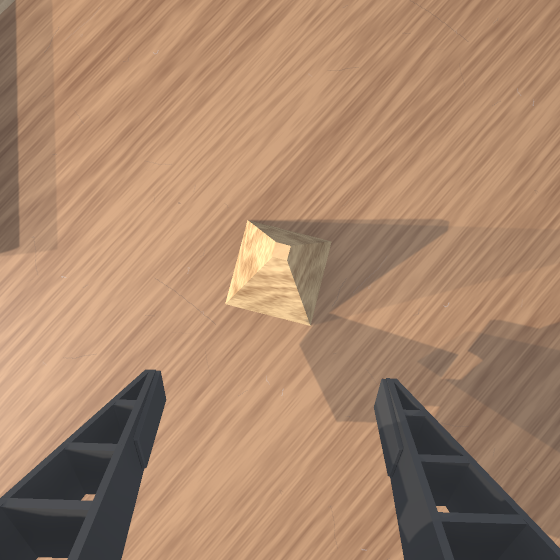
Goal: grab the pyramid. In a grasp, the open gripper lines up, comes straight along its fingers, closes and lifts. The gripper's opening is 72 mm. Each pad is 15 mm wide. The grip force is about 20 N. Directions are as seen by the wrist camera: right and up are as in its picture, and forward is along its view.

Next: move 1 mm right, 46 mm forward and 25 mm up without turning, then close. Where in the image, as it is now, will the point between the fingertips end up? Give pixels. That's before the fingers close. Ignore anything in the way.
(275, 306)

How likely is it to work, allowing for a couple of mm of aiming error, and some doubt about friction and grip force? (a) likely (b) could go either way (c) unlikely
b

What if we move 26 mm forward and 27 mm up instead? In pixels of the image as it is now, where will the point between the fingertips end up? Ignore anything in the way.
(272, 304)

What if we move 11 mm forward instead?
(271, 381)

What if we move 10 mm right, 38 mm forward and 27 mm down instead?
(295, 428)

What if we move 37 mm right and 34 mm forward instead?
(359, 367)

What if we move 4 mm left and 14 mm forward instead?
(260, 379)

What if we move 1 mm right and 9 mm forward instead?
(273, 382)

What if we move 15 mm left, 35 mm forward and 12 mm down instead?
(237, 395)
